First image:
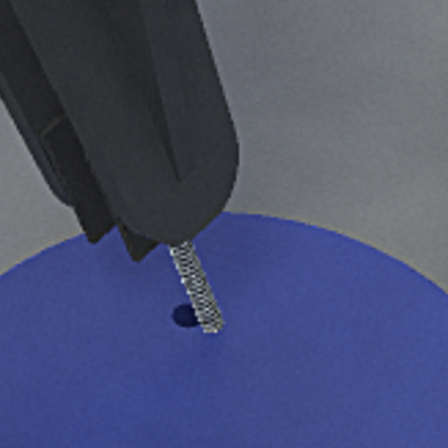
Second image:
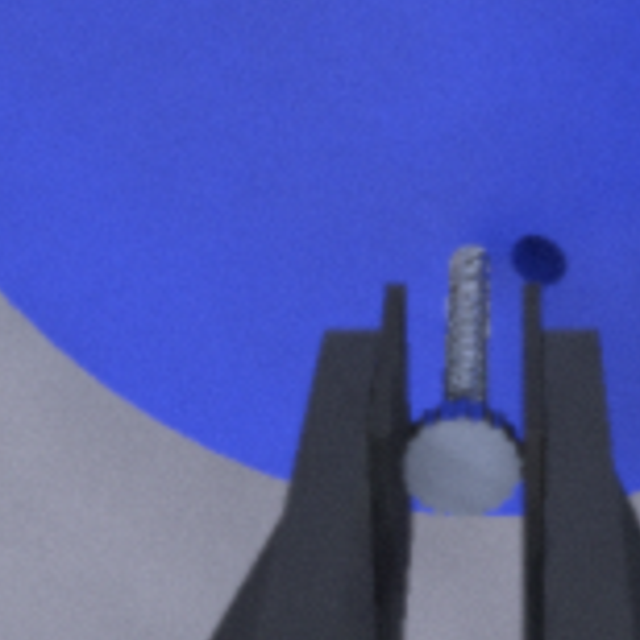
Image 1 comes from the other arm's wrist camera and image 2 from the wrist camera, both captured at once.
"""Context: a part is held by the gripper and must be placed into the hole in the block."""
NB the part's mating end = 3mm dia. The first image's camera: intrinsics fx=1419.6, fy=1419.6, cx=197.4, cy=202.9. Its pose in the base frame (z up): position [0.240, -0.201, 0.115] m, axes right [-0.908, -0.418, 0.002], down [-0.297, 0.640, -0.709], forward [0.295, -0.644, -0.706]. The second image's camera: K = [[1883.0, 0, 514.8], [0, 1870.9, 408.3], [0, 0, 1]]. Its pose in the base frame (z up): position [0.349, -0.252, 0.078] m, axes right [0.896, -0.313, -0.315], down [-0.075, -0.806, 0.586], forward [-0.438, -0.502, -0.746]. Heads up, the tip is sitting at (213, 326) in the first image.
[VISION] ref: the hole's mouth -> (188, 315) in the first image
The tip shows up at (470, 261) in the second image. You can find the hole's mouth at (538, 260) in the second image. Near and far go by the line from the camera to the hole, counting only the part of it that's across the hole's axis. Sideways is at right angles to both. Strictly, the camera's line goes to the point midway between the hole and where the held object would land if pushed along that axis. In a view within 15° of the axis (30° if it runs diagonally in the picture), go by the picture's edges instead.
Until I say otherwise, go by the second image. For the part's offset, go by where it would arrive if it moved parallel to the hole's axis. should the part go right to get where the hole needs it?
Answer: yes

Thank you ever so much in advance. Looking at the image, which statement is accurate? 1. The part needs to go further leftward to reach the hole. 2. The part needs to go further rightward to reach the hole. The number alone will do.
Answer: 2

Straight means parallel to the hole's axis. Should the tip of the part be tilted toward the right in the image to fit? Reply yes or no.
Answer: yes

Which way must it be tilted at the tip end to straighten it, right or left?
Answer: right

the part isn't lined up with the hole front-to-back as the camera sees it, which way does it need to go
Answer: forward, toward the camera

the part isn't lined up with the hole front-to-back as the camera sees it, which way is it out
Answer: back, away from the camera

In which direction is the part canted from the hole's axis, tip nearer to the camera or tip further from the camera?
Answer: further

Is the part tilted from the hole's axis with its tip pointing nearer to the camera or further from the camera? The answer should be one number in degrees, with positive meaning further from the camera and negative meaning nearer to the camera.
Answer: +14
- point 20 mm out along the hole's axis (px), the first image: (187, 209)
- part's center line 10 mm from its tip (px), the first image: (190, 269)
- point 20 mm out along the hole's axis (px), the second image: (442, 425)
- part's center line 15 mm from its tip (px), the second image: (466, 366)
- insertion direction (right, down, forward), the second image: [0.32, -0.59, 0.75]
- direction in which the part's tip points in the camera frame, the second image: [0.00, -0.52, 0.85]
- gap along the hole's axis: 1.5 mm
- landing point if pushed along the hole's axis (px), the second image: (477, 250)
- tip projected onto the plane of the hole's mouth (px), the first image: (213, 333)

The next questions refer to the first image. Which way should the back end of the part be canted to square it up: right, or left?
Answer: It should be canted right.

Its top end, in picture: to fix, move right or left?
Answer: right
